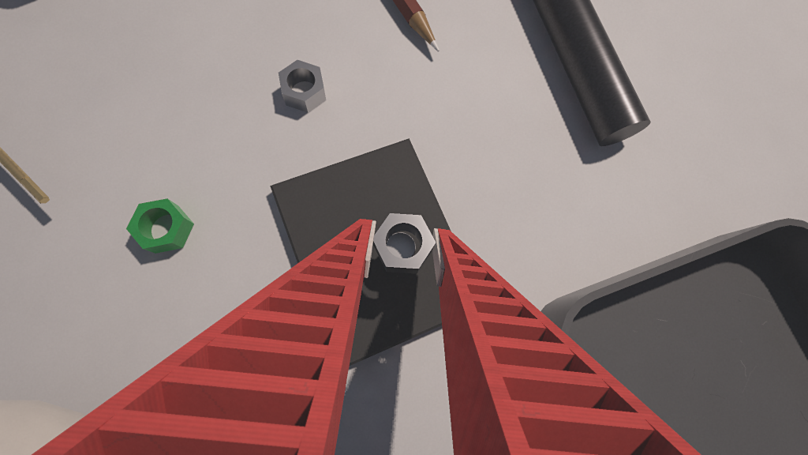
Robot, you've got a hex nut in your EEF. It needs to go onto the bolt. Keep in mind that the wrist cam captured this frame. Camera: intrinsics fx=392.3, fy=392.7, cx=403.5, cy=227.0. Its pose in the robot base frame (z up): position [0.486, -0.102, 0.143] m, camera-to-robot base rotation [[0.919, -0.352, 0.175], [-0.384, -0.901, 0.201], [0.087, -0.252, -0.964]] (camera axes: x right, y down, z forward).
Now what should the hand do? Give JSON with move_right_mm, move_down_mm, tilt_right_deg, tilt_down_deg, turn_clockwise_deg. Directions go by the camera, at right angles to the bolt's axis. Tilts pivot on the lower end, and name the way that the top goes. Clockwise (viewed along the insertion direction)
{"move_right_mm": -0.6, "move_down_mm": -0.6, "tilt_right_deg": 3, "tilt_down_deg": 2, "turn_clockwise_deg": 0}
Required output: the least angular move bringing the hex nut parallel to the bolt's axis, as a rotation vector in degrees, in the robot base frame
[3, 2, 0]
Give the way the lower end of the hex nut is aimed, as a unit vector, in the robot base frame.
[0.04, -0.06, -1.00]
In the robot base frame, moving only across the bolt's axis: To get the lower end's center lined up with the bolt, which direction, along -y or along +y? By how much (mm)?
+y, 1 mm
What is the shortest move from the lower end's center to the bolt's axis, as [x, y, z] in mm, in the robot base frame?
[-0.3, 0.8, 0.0]
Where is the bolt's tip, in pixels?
(400, 246)
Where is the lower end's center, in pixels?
(403, 247)
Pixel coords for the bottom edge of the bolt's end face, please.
(400, 261)
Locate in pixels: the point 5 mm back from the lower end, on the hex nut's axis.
(403, 243)
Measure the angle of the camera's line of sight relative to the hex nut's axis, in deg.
14°
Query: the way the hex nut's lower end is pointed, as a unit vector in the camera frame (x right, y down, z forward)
[-0.03, 0.29, 0.96]
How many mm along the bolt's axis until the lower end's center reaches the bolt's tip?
Hard to tell when looking along the axis: about 0 to 10 mm. A look from the side would settle it.
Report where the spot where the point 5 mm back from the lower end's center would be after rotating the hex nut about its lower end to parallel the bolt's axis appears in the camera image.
(404, 244)
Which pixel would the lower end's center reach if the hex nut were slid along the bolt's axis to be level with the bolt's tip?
(402, 248)
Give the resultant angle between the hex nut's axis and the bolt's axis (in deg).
4°
